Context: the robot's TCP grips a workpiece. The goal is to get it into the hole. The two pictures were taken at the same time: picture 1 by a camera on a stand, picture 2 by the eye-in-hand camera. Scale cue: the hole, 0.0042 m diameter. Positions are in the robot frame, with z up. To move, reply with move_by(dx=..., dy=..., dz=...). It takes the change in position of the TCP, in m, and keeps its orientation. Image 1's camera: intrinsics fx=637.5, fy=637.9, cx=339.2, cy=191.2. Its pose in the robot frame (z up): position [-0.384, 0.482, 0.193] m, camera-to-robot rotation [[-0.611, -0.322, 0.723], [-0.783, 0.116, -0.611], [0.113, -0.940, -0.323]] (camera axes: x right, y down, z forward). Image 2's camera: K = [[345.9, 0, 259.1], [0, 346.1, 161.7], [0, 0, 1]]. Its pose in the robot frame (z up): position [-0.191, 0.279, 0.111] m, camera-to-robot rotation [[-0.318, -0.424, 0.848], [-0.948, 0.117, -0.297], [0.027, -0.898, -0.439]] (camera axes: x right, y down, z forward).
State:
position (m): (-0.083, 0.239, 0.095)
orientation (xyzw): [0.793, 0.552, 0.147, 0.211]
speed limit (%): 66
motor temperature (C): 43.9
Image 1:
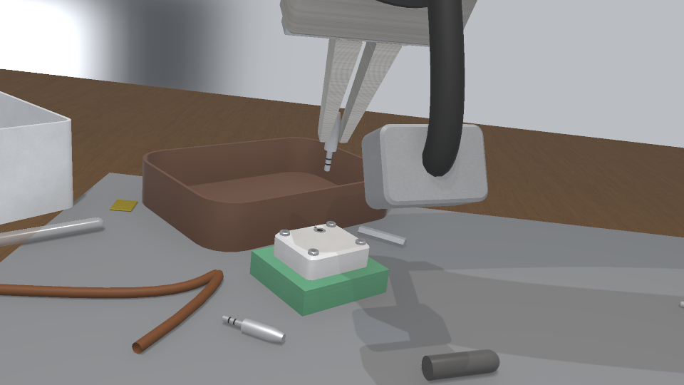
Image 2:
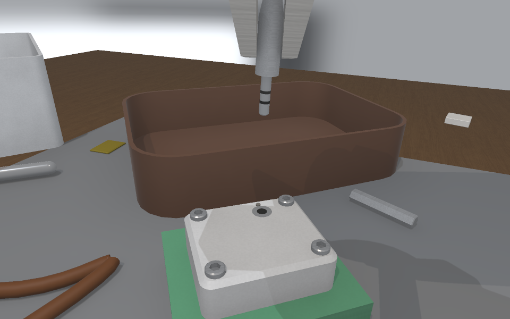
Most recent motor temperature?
43.9 C

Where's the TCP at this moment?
(-0.083, 0.239, 0.095)
